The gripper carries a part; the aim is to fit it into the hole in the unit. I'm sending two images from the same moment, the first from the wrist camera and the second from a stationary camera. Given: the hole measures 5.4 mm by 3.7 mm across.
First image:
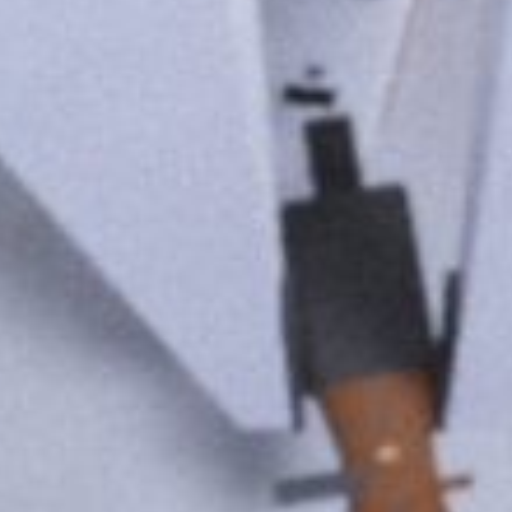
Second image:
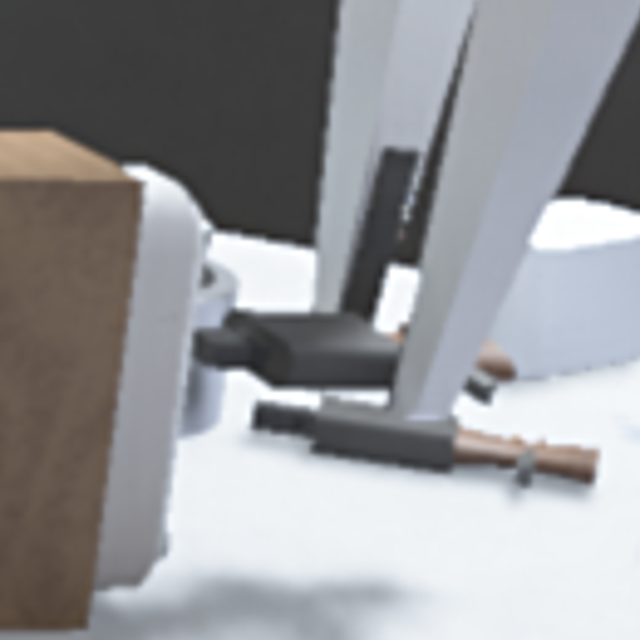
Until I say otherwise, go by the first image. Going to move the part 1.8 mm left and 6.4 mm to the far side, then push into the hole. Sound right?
No. Swing the part's back end 12 degrees left and 6 degrees to the near side, pivoting on its tip. Twist it 9 degrees clockwise, as seen from its back end. Then make that move, and slide it straight in.

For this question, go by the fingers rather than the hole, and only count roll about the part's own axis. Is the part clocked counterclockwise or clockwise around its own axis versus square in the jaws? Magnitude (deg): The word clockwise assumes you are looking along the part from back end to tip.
Can't tell exactly from this view: somewhere between 10 degrees clockwise and 18 degrees counterclockwise. A closer look or another angle would help.

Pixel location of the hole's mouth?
x=309, y=96

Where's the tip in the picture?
x=326, y=122

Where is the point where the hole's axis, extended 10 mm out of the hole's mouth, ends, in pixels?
x=304, y=187

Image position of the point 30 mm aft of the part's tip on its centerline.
x=381, y=424

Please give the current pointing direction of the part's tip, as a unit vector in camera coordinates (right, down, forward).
[-0.17, -0.97, 0.16]

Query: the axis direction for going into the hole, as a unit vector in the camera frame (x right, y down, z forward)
[0.04, -0.96, 0.26]

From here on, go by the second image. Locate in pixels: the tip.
x=199, y=347

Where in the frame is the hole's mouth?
x=141, y=409

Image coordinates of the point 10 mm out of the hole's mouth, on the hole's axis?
x=223, y=408

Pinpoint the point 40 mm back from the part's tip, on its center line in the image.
x=460, y=355

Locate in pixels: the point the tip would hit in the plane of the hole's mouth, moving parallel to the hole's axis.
x=143, y=347

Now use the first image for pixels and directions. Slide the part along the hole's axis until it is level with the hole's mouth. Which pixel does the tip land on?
x=329, y=60

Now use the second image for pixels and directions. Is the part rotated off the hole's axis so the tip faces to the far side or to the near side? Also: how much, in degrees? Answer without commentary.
near side, 14 degrees
